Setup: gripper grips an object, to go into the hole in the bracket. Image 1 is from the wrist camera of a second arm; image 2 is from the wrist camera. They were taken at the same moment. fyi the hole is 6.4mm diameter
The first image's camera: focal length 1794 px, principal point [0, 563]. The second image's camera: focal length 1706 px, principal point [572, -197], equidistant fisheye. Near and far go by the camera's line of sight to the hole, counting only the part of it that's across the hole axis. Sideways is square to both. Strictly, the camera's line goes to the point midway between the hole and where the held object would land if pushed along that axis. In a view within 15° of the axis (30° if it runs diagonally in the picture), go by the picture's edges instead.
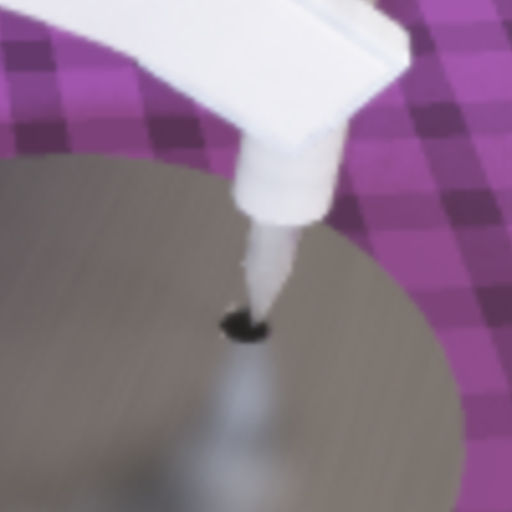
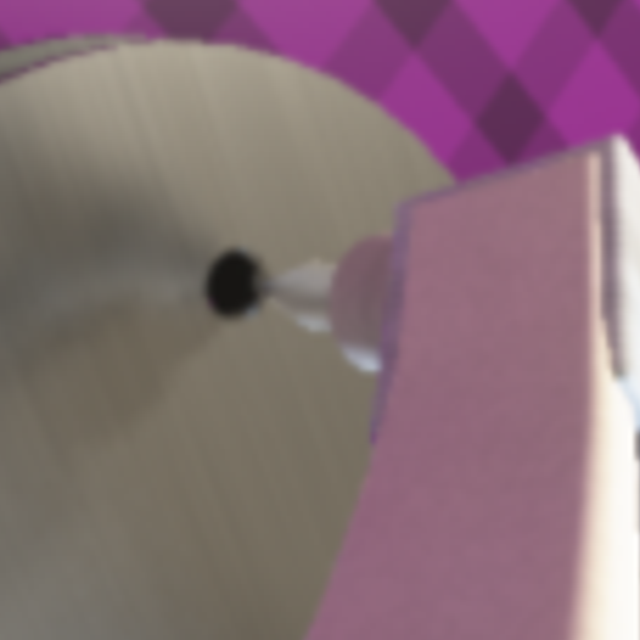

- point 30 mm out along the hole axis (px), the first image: [277, 138]

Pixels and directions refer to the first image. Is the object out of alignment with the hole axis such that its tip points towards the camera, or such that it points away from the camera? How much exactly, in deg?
6° towards

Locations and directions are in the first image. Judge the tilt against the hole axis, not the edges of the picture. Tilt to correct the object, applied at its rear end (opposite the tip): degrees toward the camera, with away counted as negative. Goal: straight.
6°

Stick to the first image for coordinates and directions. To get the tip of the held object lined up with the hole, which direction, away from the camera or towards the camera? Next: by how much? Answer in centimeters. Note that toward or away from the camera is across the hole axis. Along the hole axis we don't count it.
0.10 cm away
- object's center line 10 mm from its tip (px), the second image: [320, 295]
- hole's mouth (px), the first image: [246, 323]
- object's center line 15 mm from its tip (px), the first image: [275, 226]
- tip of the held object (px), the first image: [256, 322]

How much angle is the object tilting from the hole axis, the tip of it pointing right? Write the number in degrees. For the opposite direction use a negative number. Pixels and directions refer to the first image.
-1

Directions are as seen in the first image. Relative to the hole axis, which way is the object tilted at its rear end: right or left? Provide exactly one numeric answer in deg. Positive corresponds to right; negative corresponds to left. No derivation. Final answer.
+1

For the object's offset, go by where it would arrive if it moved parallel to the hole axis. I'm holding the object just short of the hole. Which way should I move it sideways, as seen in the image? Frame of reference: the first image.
Left.
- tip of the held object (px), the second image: [260, 288]
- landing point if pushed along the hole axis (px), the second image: [251, 286]
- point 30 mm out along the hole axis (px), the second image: [447, 342]
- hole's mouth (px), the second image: [237, 285]
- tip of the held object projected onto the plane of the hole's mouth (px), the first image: [255, 330]
